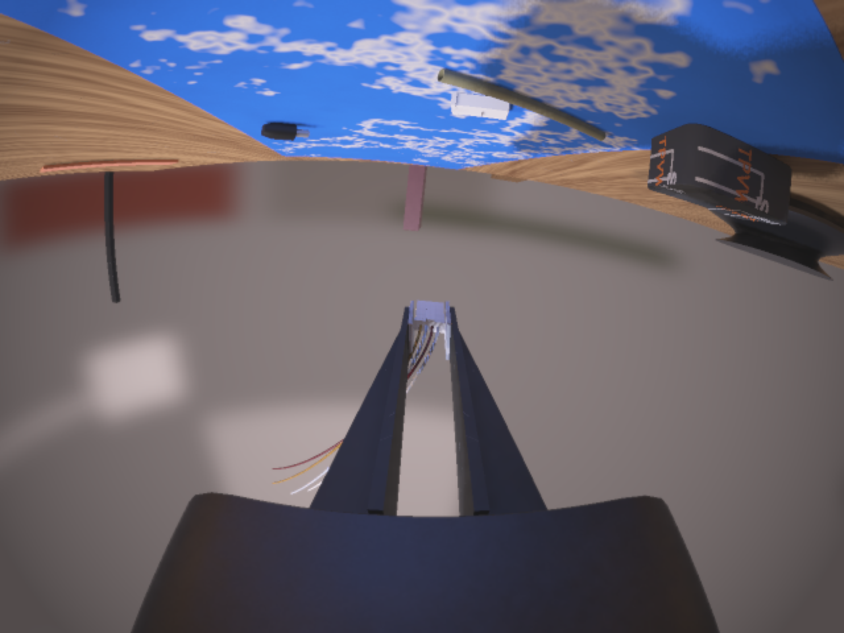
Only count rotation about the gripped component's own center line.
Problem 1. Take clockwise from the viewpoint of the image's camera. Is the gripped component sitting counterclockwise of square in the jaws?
No
